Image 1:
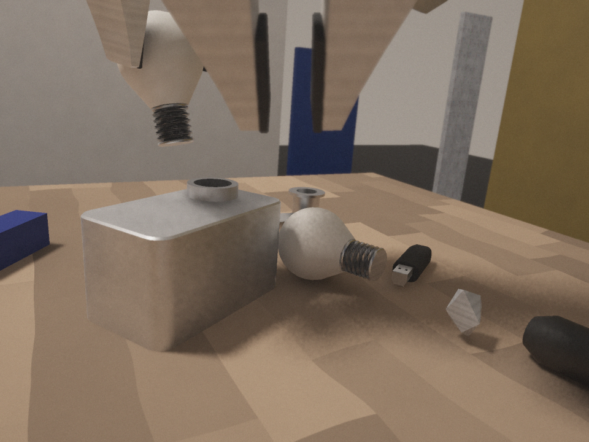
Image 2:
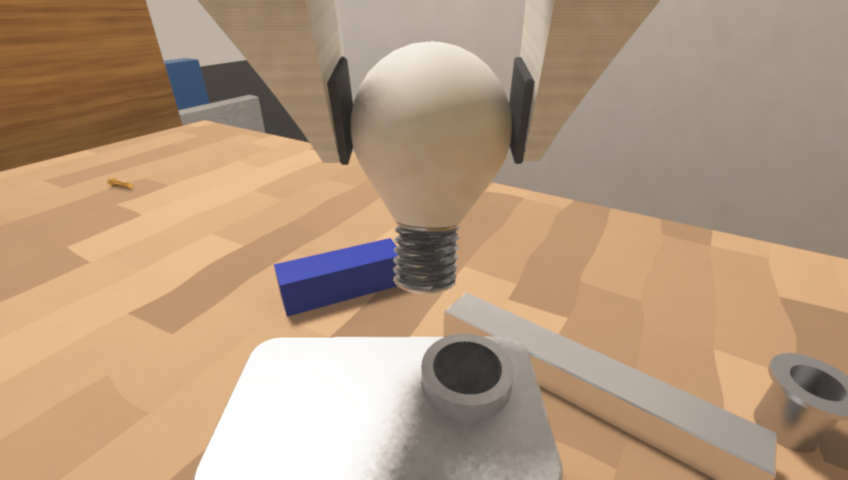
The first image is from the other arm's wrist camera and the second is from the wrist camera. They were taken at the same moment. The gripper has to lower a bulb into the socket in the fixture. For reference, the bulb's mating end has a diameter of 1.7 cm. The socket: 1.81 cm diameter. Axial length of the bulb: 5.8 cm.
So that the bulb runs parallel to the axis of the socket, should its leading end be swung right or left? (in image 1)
Left

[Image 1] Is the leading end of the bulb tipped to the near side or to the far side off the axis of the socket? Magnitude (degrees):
Near side, 13°
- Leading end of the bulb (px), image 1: (176, 144)
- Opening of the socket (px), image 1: (212, 182)
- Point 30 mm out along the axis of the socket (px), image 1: (214, 118)
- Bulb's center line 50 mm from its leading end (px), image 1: (156, 32)
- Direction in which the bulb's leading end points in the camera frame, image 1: [0.15, 0.98, 0.11]
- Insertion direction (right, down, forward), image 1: [-0.07, 0.96, 0.29]
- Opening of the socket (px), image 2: (467, 366)
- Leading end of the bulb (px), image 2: (424, 282)
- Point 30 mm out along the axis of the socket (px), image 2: (475, 272)
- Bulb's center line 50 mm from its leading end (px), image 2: (433, 81)
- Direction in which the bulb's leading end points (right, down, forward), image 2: [-0.05, 0.96, 0.26]
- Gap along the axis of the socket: 17.6 mm
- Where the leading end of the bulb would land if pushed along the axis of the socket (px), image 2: (424, 332)
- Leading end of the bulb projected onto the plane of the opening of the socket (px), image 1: (176, 181)
